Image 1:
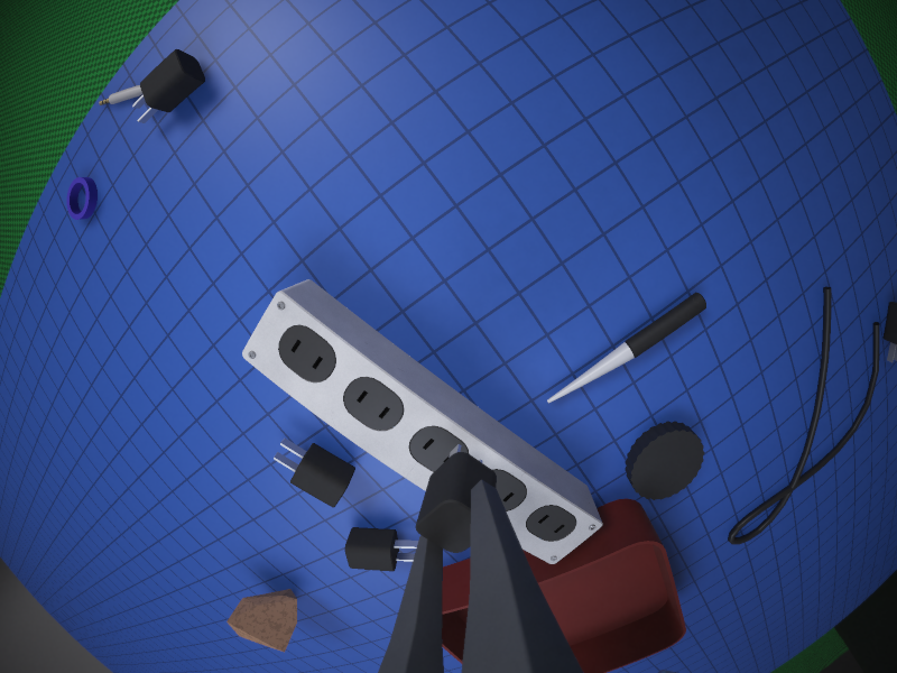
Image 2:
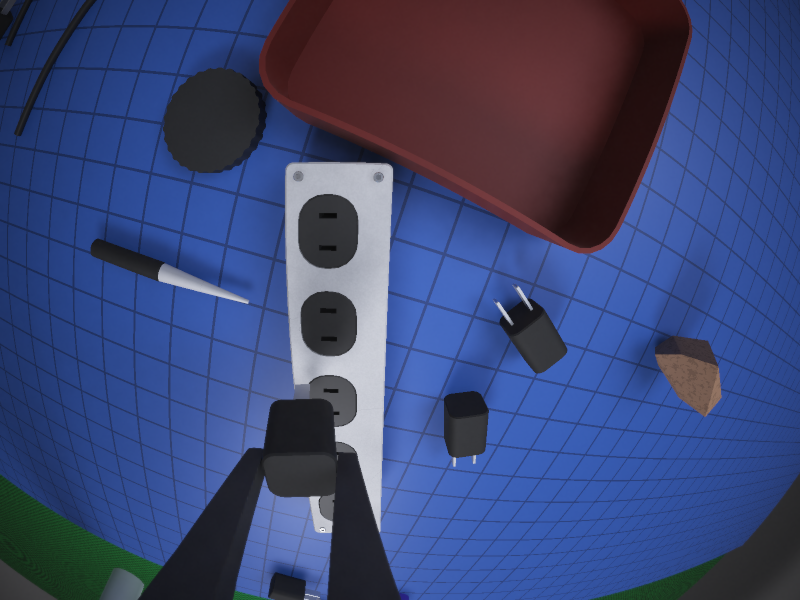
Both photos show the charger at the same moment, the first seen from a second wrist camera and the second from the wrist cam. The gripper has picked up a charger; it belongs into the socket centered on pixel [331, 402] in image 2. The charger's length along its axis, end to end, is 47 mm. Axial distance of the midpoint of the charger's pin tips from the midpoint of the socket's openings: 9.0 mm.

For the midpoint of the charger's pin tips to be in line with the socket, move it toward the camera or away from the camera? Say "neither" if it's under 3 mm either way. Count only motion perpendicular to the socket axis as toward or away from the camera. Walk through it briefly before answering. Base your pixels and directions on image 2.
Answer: Image 2: leading end at [304, 397], socket at [331, 402]
Image 1: leading end at [466, 456], socket at [438, 451]
Let g be the gap along the axis, d the offset away from image 2's camera, and s the offset to the right in image 2
s ≈ -12.5 mm
In image 2 it looks -0.2 mm out along the axis: 0.57 g + 0.82 d + 0.05 s = -0.2
In image 1 it looks 0.7 mm out along the axis: 0.53 g - 0.6 d + 0.6 s = 0.7
Solving: g = 9.0 mm, d = -5.7 mm
=> Away
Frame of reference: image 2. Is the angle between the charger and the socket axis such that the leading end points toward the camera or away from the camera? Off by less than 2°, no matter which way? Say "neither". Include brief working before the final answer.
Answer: If it were straight, the charger would be seen about 35° from end-on
It's seen about 36° from end-on
Its rear end leans 36 - 35 = 1° away from the camera, so its leading end points toward the camera
=> neither
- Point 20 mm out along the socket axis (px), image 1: [436, 475]
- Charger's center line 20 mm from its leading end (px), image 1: [461, 483]
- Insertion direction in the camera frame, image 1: [0.04, -0.28, 0.96]
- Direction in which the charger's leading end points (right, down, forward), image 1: [0.14, -0.34, 0.93]
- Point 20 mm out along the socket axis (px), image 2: [327, 429]
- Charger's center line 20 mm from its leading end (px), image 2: [302, 426]
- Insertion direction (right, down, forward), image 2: [-0.08, -0.32, 0.94]
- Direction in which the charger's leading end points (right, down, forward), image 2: [-0.19, -0.35, 0.92]
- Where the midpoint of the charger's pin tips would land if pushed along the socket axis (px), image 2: [306, 386]
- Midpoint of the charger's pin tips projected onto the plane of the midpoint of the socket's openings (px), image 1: [466, 445]
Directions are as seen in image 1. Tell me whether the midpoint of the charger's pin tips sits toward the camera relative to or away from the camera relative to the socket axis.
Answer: Toward
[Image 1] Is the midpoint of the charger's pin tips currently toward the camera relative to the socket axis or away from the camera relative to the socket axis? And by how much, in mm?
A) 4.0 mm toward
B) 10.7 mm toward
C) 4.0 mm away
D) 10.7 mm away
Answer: A
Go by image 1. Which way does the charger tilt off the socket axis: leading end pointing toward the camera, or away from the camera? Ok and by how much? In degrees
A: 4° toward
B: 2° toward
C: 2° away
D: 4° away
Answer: A
